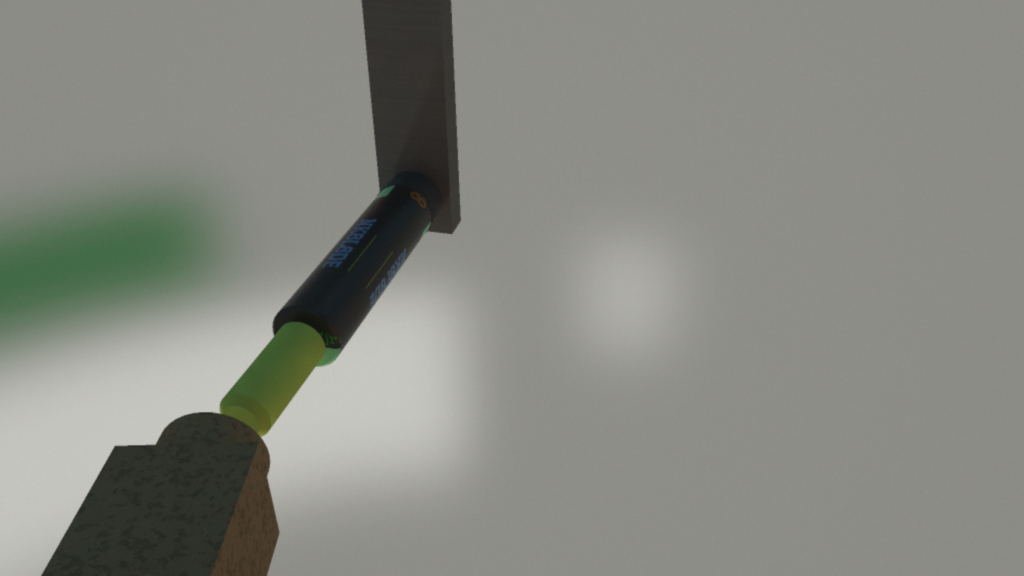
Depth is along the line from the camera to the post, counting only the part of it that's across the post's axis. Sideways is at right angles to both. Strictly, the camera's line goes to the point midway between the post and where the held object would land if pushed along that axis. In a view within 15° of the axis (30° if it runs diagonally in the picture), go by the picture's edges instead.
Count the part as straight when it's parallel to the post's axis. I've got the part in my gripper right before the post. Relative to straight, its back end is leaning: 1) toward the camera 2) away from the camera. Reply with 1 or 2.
1
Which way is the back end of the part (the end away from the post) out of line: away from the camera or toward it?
Toward it
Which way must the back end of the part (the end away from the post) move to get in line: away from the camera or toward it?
Away from the camera
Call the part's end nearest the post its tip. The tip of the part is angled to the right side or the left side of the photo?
It is angled to the left side.
